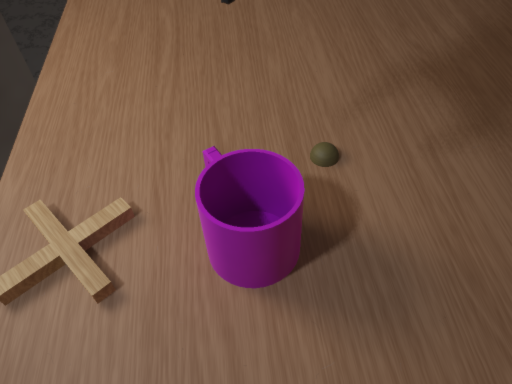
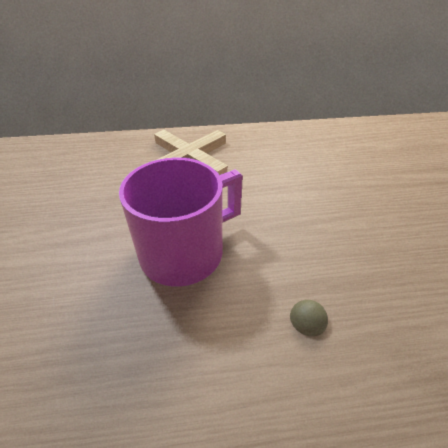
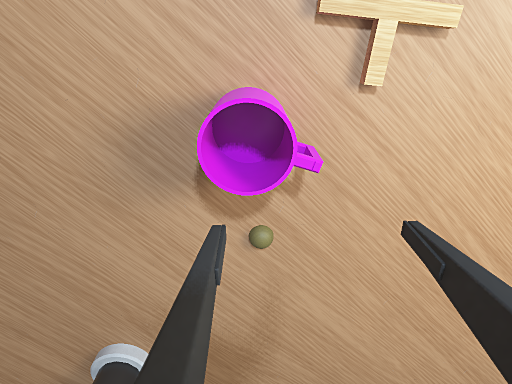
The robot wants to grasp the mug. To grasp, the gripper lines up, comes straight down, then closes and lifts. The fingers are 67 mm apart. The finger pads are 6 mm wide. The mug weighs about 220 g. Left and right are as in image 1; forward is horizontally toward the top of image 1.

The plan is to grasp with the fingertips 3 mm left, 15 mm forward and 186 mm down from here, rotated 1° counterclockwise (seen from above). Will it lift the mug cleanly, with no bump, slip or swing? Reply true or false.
true
